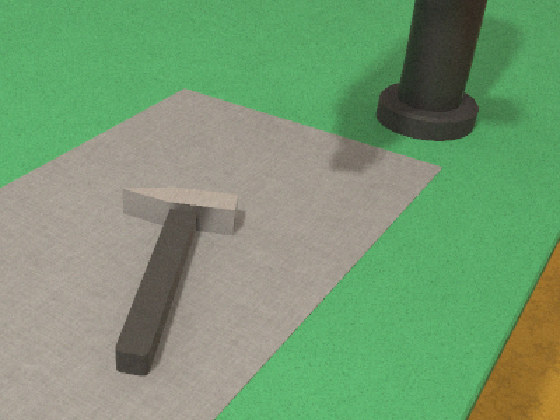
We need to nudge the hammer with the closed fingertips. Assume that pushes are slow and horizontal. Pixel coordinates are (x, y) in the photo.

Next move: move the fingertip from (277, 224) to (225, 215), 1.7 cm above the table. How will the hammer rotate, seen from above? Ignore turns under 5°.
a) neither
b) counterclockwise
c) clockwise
a
